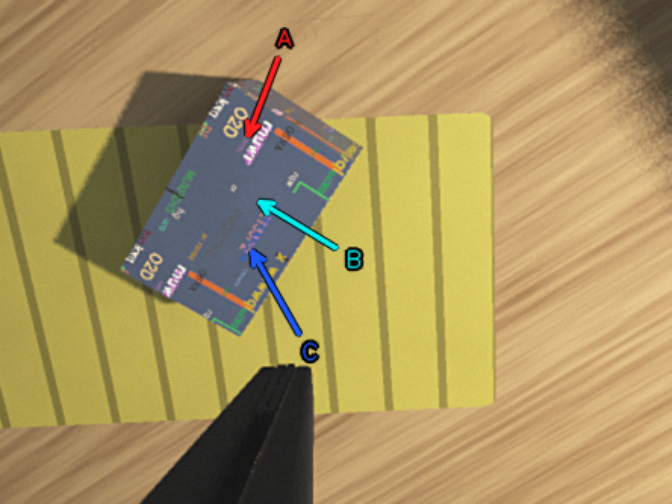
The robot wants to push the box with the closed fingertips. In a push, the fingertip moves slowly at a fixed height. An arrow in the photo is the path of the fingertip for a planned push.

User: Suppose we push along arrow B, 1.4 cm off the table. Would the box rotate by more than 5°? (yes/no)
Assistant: no
